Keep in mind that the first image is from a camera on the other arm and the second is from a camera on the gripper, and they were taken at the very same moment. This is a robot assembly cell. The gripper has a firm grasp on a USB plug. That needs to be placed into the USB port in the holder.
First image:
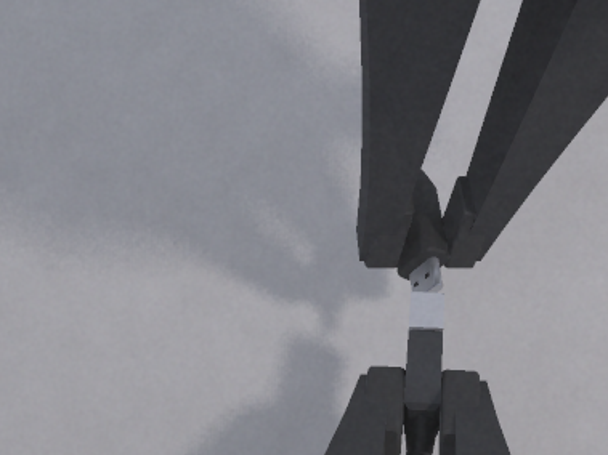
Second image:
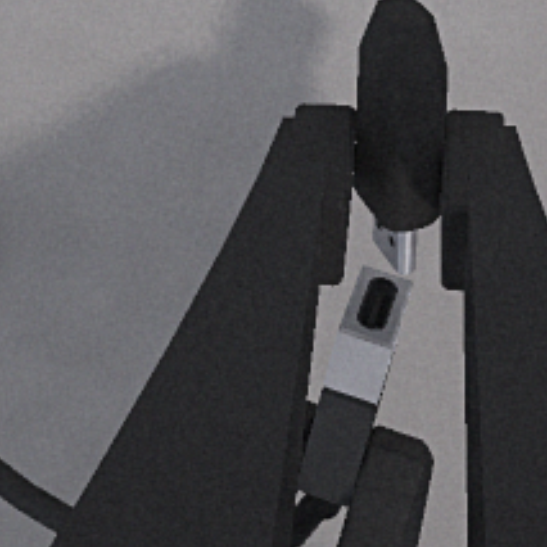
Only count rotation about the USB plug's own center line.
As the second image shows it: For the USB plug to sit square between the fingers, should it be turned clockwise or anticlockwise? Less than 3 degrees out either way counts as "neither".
clockwise
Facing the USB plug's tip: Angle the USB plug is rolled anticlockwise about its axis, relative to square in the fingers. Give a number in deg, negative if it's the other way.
-28
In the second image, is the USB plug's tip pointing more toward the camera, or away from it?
away
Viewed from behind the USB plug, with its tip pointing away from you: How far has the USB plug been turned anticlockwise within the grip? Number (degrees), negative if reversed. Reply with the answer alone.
28
